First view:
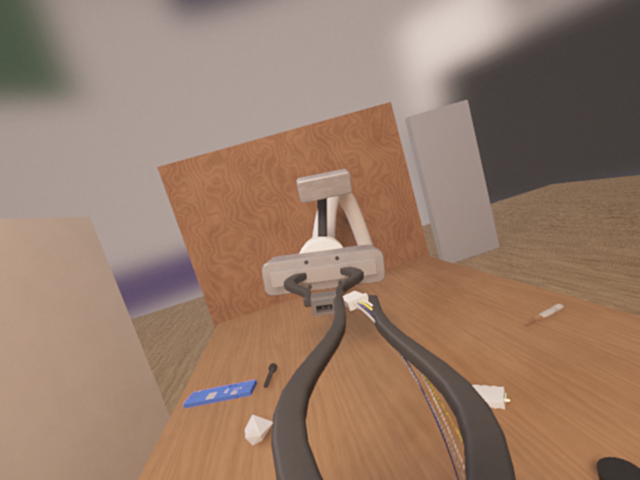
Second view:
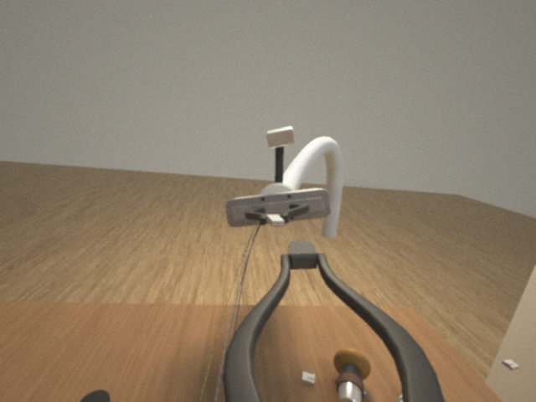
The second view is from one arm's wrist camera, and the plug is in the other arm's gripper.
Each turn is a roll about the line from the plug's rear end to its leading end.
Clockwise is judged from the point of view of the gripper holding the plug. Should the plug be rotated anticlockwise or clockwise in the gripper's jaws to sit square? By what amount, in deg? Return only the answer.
clockwise, 16°
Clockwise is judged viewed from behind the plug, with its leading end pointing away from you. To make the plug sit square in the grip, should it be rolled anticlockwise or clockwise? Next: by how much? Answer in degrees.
clockwise, 16°
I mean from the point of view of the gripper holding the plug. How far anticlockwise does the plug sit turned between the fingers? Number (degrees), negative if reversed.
+16
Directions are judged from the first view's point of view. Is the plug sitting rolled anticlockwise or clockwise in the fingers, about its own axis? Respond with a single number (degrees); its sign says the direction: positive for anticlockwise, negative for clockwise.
+16
